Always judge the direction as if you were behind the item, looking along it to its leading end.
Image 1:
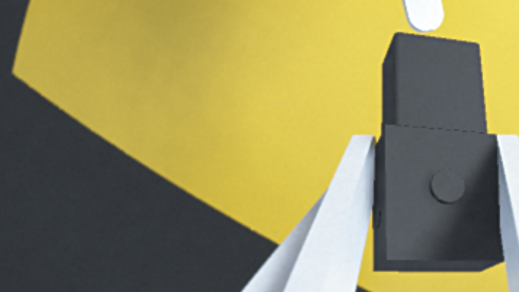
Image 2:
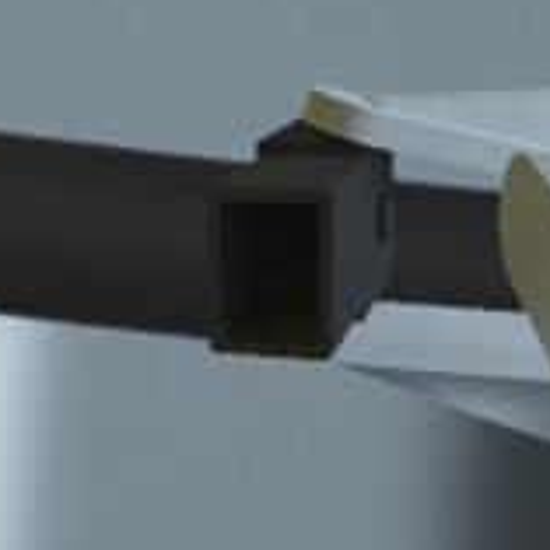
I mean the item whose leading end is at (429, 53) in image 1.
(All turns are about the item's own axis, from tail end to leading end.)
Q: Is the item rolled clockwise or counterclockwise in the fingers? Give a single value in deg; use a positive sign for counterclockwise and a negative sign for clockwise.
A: -18.0
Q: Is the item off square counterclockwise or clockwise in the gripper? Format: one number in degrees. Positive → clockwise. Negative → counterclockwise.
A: +18.0
